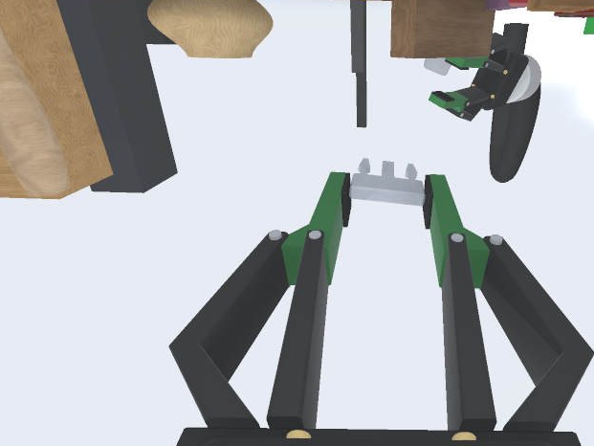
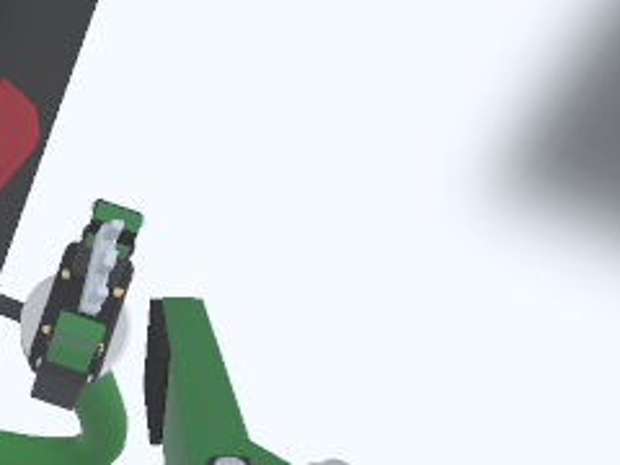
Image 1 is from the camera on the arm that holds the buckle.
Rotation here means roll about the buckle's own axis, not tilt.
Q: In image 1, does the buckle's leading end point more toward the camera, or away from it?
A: Away
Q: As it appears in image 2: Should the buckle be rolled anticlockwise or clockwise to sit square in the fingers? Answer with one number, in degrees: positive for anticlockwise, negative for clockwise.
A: -6
